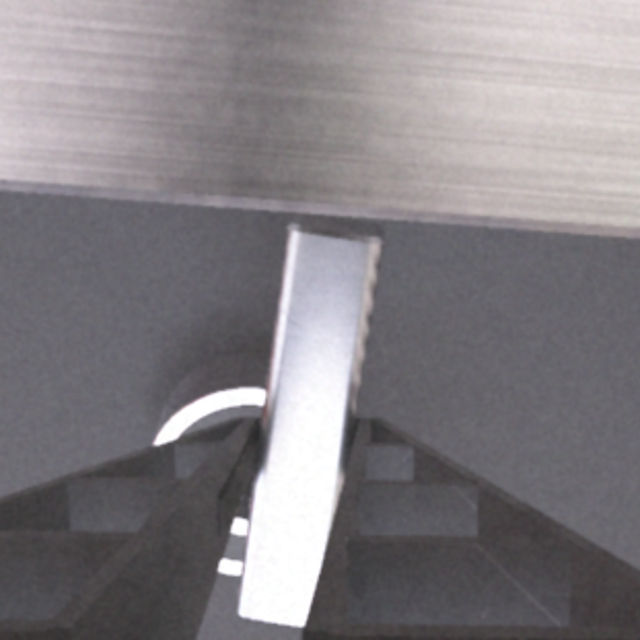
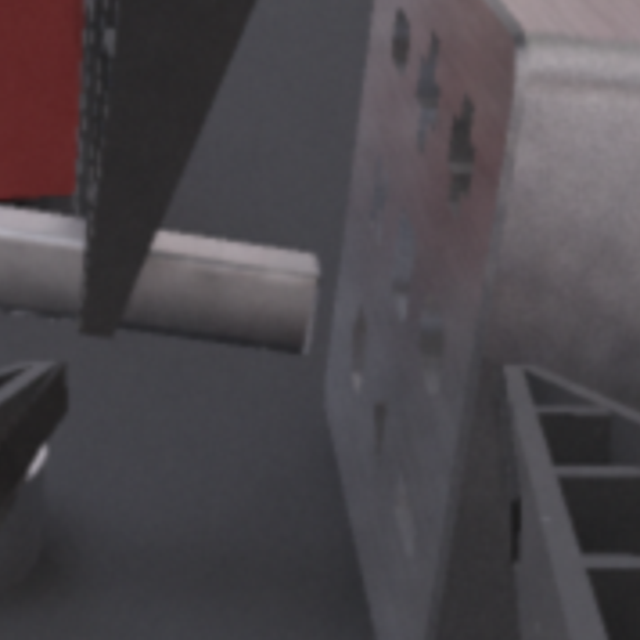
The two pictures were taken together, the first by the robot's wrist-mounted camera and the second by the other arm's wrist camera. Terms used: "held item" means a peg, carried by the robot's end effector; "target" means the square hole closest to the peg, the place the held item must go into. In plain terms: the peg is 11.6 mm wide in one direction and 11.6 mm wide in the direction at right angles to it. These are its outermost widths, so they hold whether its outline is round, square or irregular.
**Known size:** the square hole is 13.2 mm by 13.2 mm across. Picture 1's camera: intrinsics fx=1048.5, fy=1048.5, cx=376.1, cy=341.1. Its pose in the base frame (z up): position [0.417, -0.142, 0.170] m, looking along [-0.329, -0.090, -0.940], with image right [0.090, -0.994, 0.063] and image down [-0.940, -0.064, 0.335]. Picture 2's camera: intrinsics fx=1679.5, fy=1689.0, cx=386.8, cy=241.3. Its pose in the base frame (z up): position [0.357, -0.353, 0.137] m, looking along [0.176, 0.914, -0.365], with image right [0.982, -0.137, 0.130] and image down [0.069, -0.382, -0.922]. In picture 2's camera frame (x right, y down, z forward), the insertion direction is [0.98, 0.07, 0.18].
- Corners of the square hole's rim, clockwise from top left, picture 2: (402, 202), (416, 238), (403, 330), (389, 289)
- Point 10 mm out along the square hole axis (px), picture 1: (319, 217)
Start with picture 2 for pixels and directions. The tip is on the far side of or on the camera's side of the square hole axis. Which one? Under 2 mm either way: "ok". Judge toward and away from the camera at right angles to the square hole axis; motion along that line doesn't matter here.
ok
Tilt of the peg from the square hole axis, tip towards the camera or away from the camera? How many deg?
Towards, 2°
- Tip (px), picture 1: (338, 224)
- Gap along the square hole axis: 12 mm
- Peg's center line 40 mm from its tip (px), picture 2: (12, 260)
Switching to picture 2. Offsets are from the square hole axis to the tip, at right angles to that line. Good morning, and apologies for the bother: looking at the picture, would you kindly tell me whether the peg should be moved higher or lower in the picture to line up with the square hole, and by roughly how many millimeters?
Higher, by 6 mm
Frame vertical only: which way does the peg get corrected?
Toward the top
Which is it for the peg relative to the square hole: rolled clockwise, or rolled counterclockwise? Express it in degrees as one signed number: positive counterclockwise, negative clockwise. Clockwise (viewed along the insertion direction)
+6
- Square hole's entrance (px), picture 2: (402, 265)
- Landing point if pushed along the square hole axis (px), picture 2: (399, 310)
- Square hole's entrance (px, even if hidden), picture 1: (326, 129)
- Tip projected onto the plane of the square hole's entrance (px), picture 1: (346, 124)
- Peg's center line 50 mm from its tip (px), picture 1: (284, 591)
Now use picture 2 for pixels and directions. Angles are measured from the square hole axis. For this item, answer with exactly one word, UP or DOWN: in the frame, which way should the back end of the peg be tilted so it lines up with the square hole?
DOWN
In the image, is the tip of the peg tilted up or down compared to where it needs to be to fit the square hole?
down
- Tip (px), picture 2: (312, 305)
